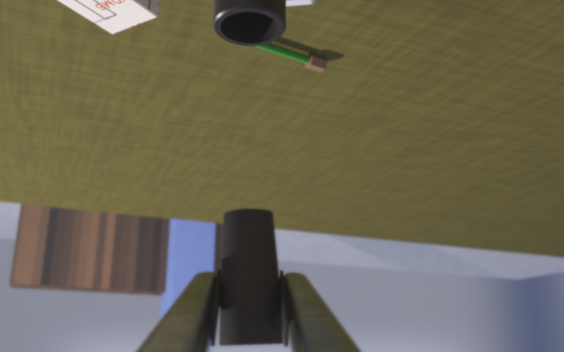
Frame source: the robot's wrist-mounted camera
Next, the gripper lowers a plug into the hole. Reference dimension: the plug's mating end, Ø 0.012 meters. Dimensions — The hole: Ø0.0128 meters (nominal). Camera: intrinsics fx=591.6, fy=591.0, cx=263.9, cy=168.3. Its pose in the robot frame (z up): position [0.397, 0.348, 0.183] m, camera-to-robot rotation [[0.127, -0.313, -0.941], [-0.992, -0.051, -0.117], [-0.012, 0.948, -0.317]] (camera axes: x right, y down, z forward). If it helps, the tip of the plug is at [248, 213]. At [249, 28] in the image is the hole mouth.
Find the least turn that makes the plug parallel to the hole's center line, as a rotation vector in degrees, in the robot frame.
[-3, 2, 0]
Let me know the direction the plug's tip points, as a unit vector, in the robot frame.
[0.03, 0.05, -1.00]
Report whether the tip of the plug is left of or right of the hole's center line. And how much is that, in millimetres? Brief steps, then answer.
Tip at [248, 213], hole at [249, 28]
Gap along the axis ≈ 40.3 mm
Pushed straight in, it lands at [251, 43]
Its miss has a component of 2.9 px right
Scale that way ≈ 4.44 px/mm
Offset = 2.9 / 4.44 = 0.7 mm
Answer: right, 0.7 mm
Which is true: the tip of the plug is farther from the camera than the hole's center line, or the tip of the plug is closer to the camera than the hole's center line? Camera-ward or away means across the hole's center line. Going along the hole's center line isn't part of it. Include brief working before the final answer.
Tip at [248, 213], hole at [249, 28]
Gap along the axis ≈ 40.3 mm
Pushed straight in, it lands at [251, 43]
Its miss has a component of 15.3 px farther from the camera
Scale that way ≈ 2.35 px/mm
Offset = 15.3 / 2.35 = 6.5 mm
Answer: farther
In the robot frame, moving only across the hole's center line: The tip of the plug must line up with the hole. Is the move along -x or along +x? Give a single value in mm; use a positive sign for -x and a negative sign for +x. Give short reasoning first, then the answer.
Move right ≈ -0.6 mm, along [0.09, -1.00, 0.00]
Move farther from the camera ≈ -6.5 mm, along [-1.00, -0.09, 0.00]
x: -0.6 × 0.09 + -6.5 × -1.0 = 6.4 mm
Answer: -6.4
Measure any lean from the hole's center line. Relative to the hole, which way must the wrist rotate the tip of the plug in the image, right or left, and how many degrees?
Right, 2 degrees
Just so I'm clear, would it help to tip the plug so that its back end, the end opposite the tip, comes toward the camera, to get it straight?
Yes
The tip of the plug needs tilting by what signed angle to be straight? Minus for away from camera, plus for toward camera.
-2°
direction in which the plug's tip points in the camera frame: [-0.03, -0.96, 0.28]
